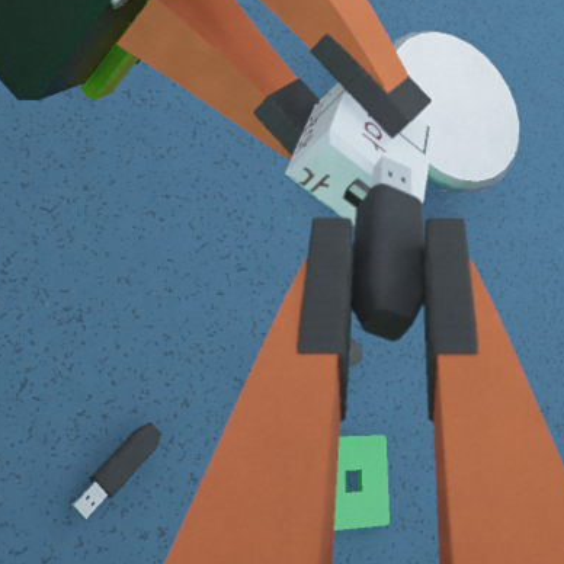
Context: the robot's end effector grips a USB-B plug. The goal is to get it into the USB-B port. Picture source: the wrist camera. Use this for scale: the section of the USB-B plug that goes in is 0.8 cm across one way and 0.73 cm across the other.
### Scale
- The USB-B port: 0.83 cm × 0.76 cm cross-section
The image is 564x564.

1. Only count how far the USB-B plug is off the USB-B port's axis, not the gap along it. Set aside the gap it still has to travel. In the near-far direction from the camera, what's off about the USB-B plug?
It's too near the camera.
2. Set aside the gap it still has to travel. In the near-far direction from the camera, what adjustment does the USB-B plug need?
Move it farther from the camera.
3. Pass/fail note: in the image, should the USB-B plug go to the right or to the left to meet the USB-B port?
To the left
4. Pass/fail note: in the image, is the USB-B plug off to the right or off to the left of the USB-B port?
Off to the right
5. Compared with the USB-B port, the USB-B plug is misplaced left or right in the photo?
Right
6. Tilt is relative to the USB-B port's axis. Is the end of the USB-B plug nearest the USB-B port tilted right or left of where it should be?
left
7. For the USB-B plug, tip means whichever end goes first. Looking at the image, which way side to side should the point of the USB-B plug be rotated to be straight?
Right
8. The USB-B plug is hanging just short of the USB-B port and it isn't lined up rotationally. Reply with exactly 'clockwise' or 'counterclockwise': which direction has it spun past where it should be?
counterclockwise
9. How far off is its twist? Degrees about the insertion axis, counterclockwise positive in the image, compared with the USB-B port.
+10
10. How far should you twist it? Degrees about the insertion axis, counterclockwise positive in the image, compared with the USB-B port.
-10
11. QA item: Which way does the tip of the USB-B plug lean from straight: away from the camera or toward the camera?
The tip leans 4° toward the camera.
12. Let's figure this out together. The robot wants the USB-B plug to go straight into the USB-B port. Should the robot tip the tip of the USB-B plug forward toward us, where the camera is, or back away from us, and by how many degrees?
Back away from us, 4 degrees.
